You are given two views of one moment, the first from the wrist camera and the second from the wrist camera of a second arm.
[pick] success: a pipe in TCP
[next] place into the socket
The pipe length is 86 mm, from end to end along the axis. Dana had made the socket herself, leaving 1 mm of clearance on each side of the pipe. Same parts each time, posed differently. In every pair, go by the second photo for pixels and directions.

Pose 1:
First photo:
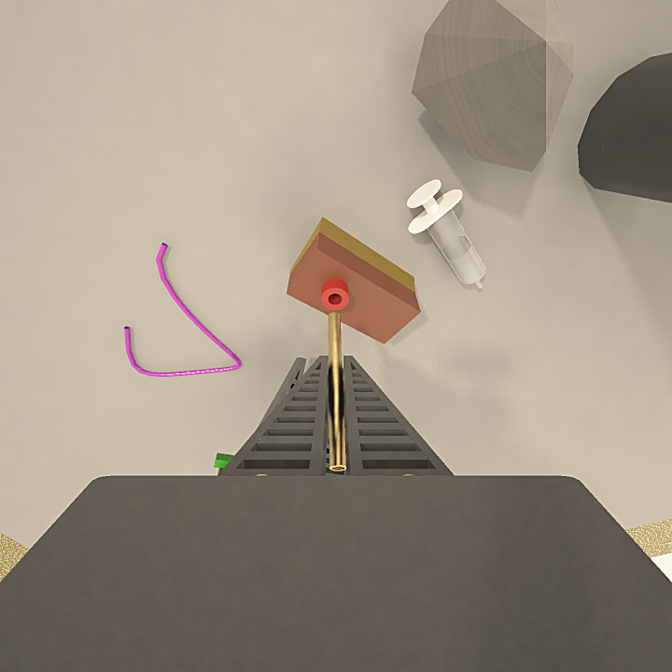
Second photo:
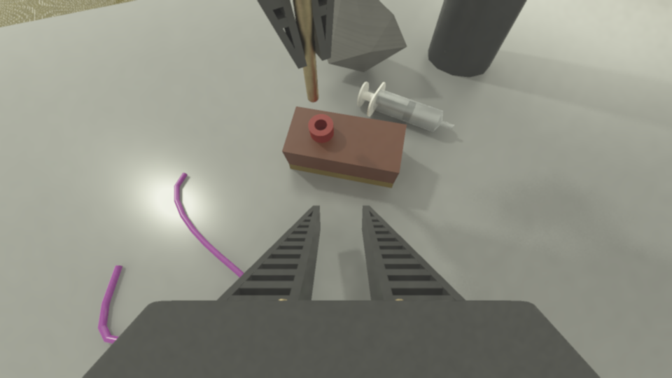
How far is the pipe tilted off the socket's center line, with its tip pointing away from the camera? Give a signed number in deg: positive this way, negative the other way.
6
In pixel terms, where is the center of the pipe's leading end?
(313, 97)
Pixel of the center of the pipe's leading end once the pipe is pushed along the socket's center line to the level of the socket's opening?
(317, 119)

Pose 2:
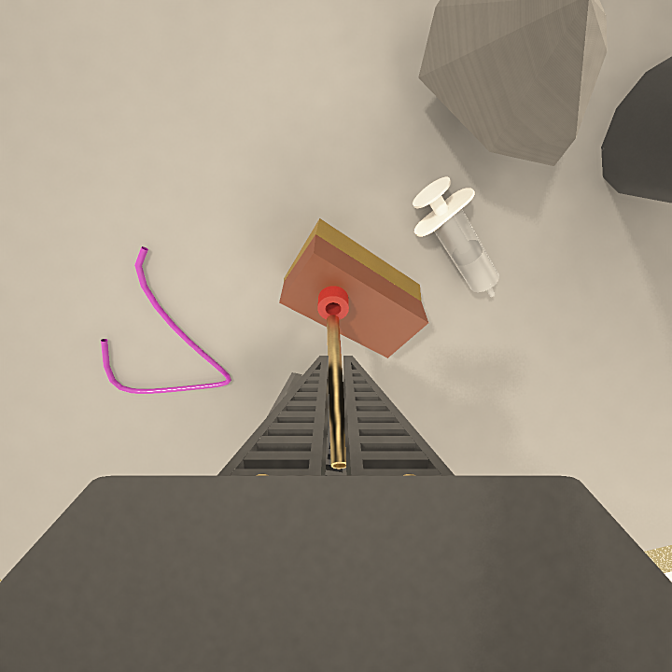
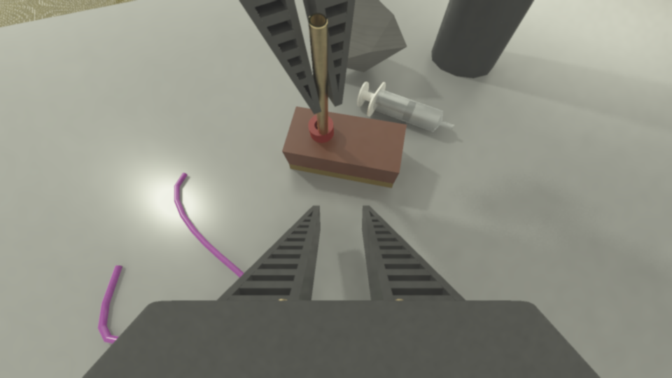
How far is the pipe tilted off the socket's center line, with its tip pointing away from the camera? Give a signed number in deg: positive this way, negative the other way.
4
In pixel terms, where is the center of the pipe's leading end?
(323, 130)
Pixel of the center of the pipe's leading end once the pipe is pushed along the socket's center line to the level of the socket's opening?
(323, 131)

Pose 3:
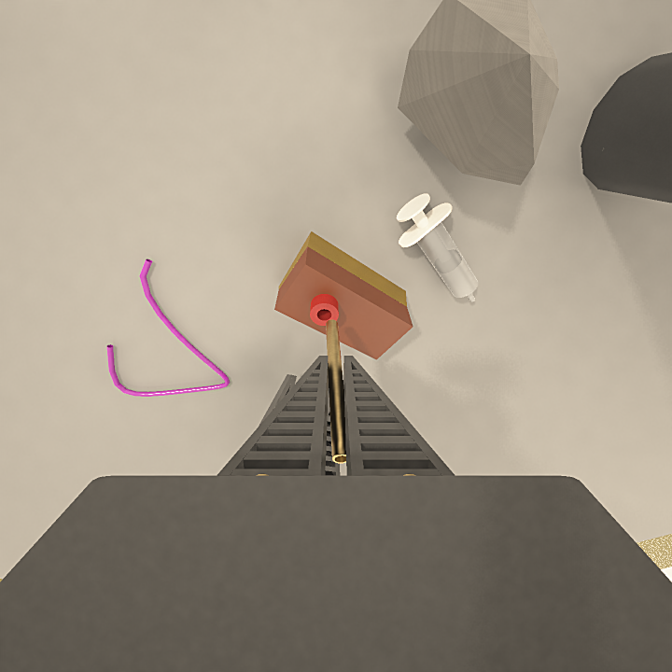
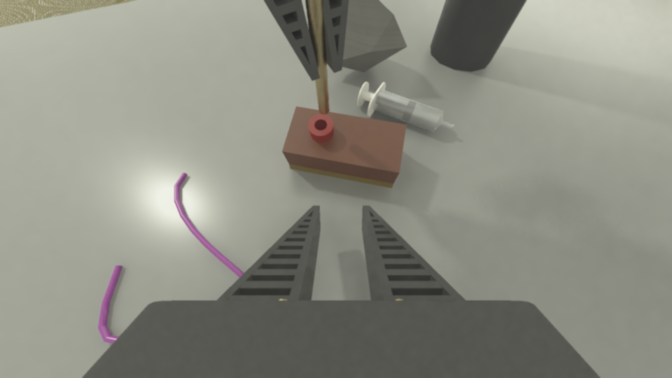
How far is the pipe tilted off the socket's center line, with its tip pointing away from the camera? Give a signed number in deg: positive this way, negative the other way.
-2
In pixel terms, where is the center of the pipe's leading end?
(324, 110)
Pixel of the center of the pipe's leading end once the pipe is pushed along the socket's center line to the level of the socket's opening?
(325, 120)

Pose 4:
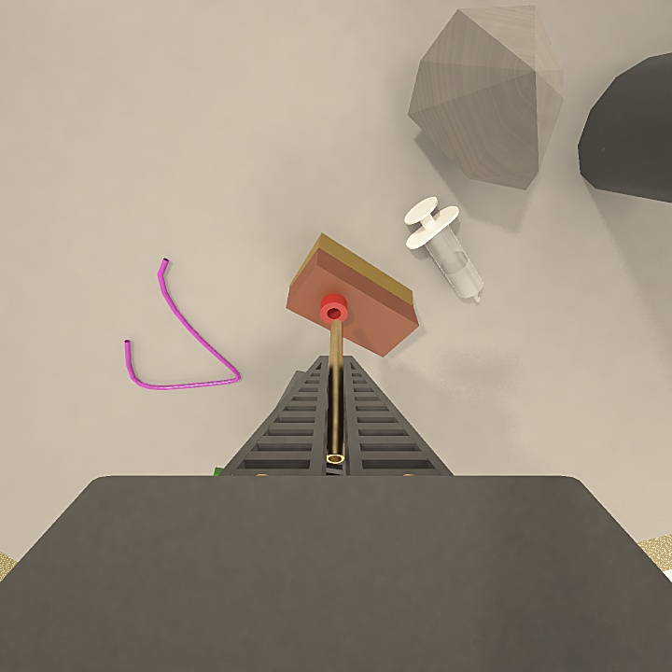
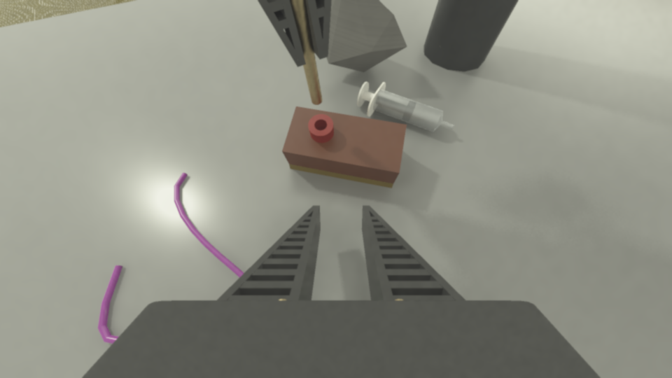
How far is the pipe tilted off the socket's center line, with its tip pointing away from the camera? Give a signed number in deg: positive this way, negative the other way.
-2
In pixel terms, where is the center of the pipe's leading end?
(316, 100)
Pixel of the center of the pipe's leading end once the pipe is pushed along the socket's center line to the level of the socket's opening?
(319, 116)

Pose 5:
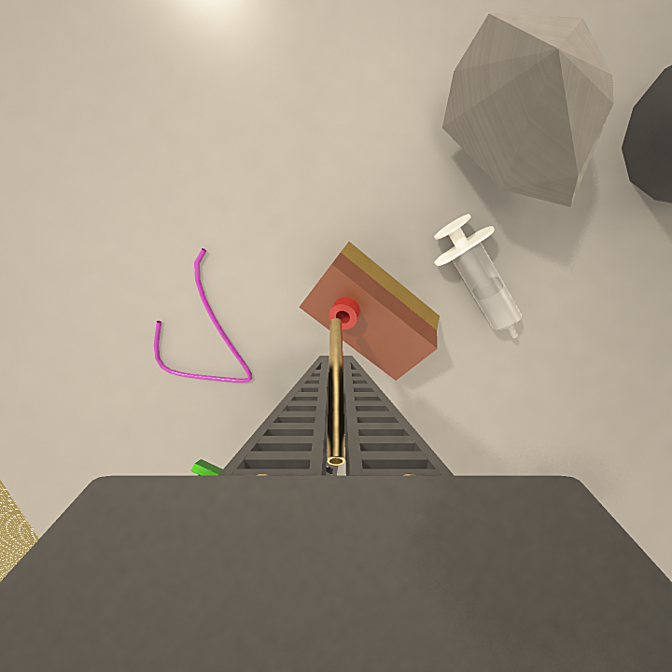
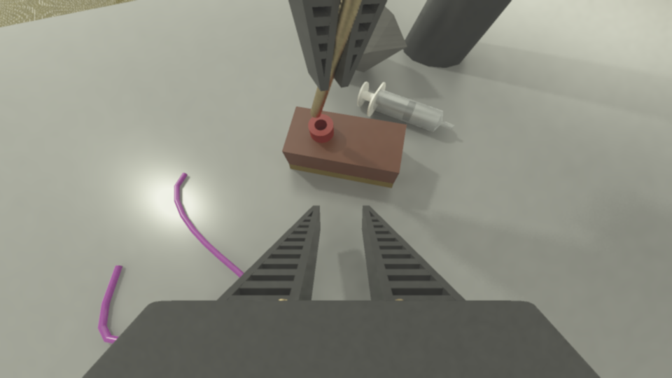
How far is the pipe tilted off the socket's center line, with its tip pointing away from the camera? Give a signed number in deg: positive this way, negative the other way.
6
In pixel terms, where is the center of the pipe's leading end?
(315, 113)
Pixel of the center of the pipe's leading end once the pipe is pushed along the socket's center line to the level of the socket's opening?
(317, 123)

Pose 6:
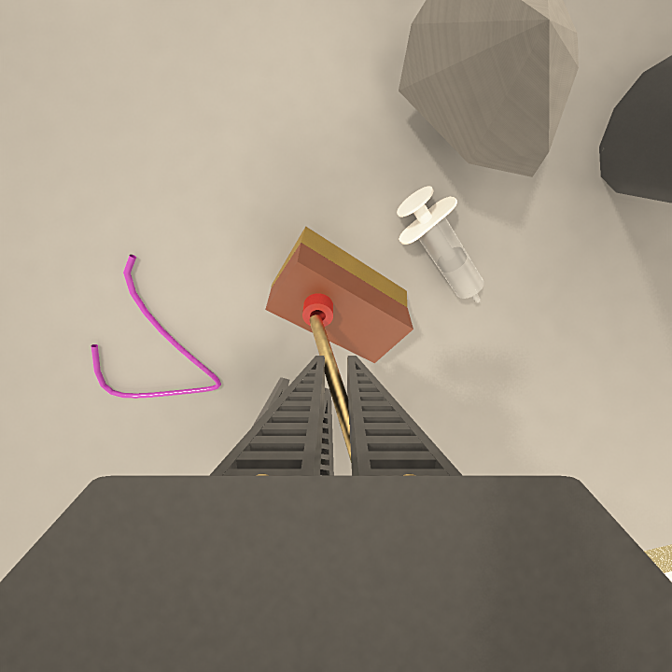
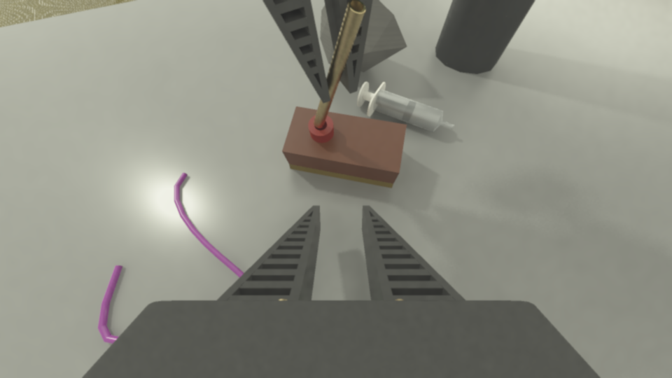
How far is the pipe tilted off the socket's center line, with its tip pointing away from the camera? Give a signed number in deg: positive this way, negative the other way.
3
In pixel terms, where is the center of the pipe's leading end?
(318, 123)
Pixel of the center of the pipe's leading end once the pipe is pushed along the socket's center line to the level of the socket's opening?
(319, 125)
